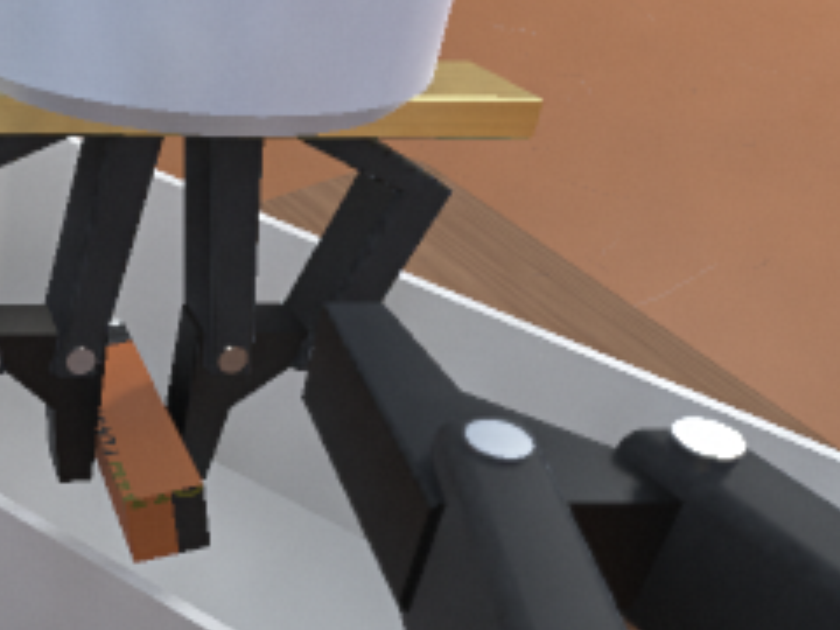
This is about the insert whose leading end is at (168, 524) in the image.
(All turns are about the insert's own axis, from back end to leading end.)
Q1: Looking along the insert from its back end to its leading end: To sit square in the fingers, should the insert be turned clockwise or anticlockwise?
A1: anticlockwise

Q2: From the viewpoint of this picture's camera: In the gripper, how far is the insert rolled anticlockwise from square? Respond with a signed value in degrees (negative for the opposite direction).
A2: 14.1

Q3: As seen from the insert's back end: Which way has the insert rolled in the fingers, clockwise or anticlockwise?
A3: clockwise

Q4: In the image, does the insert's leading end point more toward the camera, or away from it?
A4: toward

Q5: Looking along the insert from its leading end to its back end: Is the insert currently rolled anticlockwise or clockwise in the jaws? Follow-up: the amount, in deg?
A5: anticlockwise, 14.1 degrees
